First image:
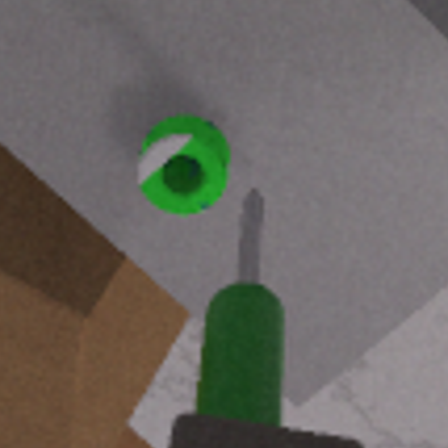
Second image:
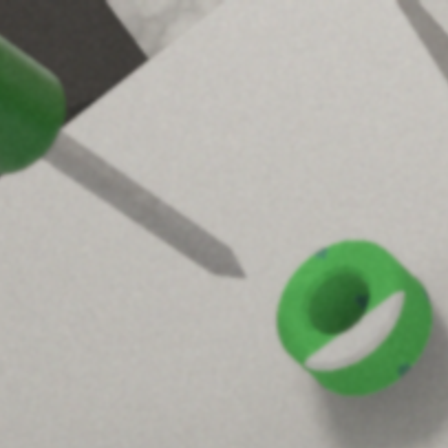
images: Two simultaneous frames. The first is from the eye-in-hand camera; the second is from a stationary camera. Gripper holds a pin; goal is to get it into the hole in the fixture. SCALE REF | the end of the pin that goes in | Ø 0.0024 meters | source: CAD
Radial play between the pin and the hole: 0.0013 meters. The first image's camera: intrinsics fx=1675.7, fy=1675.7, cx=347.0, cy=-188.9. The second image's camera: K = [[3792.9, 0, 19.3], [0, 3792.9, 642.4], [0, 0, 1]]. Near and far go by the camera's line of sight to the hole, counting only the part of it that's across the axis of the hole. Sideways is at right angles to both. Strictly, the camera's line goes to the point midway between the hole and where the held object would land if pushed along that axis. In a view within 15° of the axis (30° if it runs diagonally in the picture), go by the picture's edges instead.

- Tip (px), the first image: [254, 189]
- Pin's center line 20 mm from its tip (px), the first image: [248, 270]
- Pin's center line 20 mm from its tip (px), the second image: [98, 176]
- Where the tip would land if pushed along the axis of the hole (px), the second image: [246, 278]
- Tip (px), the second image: [245, 277]

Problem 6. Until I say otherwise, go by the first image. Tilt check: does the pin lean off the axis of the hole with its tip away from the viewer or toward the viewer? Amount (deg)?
5° away

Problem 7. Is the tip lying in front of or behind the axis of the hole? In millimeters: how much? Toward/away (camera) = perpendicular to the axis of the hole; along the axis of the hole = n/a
0.6 mm behind
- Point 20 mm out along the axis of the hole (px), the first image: [167, 271]
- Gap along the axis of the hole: 0.2 mm
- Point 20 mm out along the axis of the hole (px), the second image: [201, 176]
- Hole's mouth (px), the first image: [182, 176]
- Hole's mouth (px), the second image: [336, 301]
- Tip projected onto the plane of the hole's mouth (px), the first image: [254, 188]

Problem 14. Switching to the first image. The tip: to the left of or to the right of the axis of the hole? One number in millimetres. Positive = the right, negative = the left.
8.4

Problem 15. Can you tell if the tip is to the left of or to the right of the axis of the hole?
Right
